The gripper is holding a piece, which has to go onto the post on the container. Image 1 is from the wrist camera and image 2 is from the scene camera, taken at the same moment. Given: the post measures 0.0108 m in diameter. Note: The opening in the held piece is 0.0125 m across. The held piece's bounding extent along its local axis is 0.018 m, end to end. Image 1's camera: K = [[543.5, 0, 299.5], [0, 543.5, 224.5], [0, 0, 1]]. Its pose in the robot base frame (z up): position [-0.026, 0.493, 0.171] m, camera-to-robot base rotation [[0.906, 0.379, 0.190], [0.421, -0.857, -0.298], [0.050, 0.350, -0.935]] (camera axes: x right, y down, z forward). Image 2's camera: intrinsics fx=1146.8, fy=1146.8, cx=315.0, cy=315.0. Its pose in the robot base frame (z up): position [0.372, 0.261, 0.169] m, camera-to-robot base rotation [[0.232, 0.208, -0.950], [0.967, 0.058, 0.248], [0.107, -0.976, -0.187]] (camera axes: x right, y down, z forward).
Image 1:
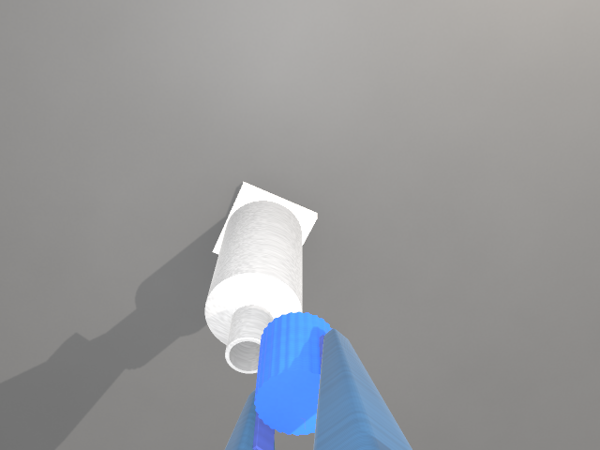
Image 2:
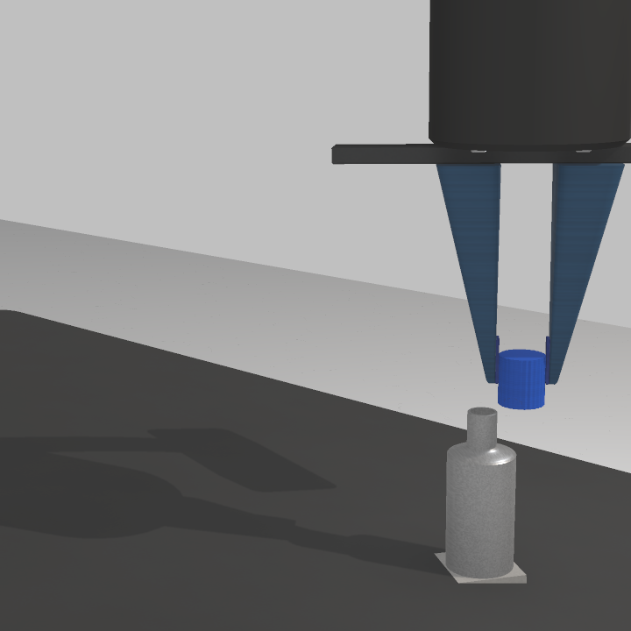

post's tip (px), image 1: (248, 356)
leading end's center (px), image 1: (298, 342)
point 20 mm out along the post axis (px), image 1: (239, 423)
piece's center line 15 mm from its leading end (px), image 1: (298, 393)
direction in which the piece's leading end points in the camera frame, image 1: [0.00, -0.45, 0.89]
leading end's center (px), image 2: (521, 403)
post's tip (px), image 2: (482, 411)
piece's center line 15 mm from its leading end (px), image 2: (522, 362)
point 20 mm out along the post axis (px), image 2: (483, 357)
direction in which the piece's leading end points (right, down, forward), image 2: [0.01, 0.98, 0.22]
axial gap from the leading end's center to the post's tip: 0.0043 m
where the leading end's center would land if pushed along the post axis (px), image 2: (520, 414)
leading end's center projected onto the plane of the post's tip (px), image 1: (298, 330)
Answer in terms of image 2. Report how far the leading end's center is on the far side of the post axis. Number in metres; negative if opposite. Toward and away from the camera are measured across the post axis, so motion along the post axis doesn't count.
-0.0023
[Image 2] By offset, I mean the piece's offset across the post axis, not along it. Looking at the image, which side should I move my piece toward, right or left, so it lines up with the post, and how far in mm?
Left, 13.7 mm
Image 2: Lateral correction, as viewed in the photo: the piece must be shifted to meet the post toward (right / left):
Left
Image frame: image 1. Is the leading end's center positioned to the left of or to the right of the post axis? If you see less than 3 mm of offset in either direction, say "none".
right
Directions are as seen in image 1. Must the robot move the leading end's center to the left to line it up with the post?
yes
